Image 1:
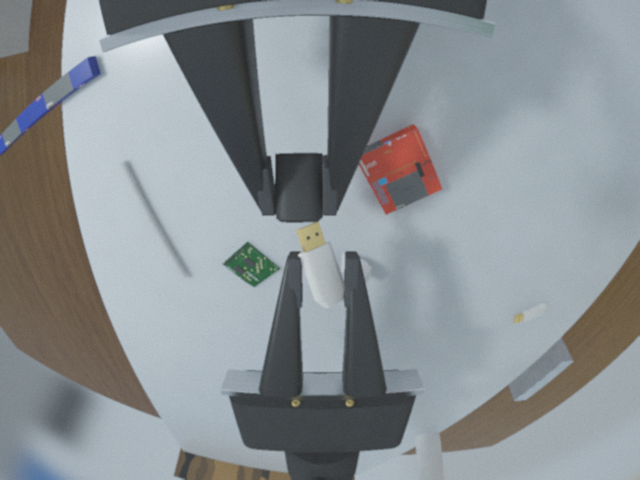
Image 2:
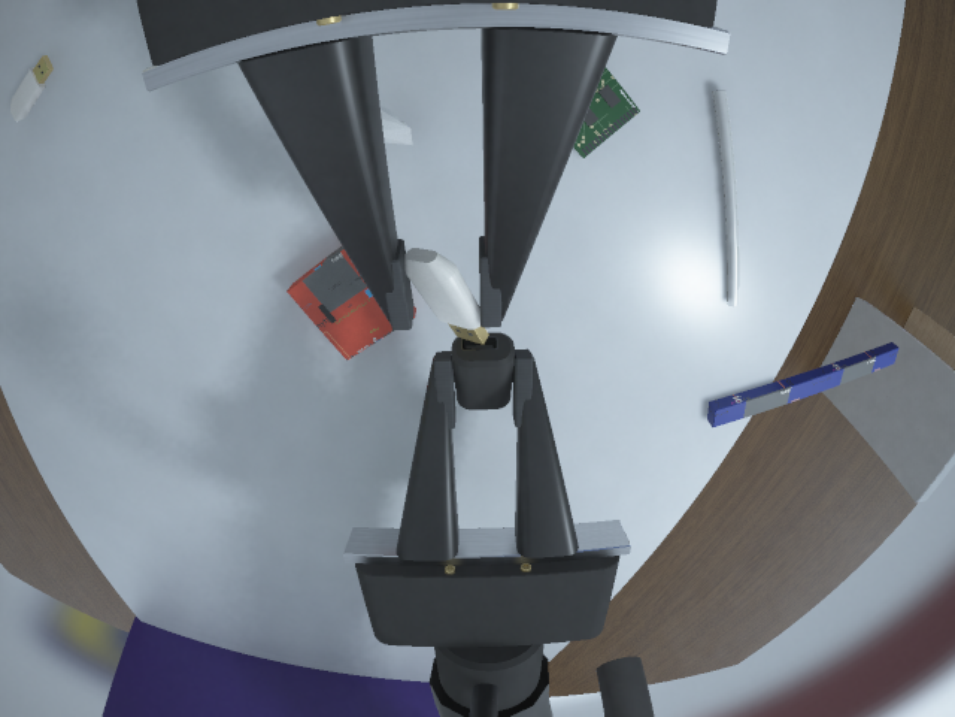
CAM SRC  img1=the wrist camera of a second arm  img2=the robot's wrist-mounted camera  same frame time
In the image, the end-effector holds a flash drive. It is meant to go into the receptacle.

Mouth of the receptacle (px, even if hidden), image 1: [302, 220]
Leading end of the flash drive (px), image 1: [307, 225]
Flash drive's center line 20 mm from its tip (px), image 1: [319, 262]
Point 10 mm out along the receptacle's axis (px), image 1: [302, 239]
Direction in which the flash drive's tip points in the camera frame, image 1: [-0.32, -0.94, -0.15]
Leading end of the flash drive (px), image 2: [472, 335]
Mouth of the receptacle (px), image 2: [479, 343]
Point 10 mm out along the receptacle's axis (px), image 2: [479, 326]
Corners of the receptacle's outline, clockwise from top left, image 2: [462, 338], [496, 337], [497, 348], [462, 349]
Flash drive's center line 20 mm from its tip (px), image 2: [451, 303]
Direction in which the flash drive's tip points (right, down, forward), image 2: [0.33, 0.49, 0.81]
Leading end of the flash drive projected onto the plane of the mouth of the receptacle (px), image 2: [472, 340]
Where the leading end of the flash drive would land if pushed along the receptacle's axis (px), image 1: [307, 219]

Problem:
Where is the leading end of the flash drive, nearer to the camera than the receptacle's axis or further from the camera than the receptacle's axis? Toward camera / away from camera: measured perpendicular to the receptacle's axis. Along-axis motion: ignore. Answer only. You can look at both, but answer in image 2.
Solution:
Further

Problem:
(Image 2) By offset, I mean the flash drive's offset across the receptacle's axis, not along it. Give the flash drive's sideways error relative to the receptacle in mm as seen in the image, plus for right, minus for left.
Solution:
-2.4 mm

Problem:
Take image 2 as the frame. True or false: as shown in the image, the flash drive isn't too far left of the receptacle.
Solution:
False

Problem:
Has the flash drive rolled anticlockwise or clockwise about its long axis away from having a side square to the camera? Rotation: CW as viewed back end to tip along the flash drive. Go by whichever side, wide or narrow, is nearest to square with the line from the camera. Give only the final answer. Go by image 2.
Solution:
Anticlockwise

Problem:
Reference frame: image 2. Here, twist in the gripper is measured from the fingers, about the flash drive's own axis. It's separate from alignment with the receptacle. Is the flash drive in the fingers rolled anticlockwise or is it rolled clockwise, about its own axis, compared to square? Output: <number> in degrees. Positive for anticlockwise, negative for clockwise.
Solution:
-30.8

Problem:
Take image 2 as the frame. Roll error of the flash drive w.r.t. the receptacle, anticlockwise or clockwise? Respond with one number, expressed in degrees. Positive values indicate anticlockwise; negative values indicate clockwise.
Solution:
-31.4

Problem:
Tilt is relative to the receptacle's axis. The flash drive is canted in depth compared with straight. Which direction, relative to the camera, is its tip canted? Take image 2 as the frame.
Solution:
Away from the camera

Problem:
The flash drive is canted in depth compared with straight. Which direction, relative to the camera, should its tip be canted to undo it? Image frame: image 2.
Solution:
Toward the camera

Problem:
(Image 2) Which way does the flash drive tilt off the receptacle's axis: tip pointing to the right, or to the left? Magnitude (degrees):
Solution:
Right, 18.5 degrees

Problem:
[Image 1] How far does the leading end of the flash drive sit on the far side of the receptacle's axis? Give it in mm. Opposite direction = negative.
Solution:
1.1

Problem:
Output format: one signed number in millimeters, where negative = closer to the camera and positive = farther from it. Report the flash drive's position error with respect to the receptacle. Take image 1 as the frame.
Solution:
1.1
